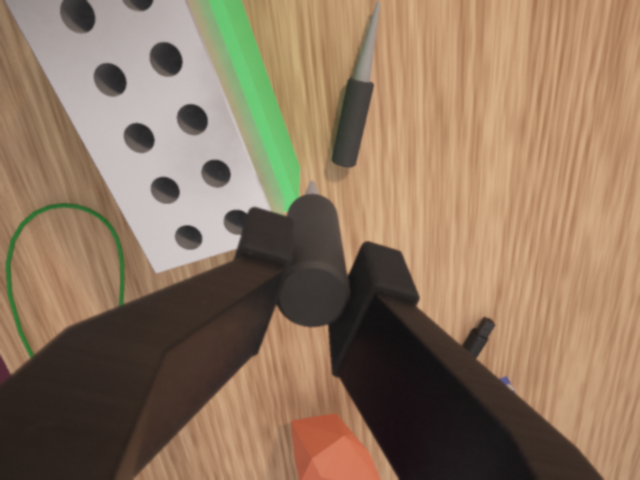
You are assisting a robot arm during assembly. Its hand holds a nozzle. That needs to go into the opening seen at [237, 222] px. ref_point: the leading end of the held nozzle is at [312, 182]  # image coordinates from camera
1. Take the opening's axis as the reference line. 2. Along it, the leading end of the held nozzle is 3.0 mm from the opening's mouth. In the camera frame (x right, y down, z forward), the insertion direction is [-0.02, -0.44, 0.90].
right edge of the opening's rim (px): [251, 224]
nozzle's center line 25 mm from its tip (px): [312, 203]
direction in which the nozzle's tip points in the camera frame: [-0.01, -0.39, 0.92]
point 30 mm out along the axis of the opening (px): [225, 258]
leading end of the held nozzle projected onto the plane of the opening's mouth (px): [312, 180]

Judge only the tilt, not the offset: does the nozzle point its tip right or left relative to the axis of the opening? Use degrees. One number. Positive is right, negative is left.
1

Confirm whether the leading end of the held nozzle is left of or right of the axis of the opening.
right

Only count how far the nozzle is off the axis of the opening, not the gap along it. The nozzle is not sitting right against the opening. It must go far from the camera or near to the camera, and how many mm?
Far from the camera, by 22.1 mm.

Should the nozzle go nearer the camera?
No

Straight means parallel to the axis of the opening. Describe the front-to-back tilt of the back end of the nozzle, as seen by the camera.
Leaning toward the camera
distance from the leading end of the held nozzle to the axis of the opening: 33.4 mm
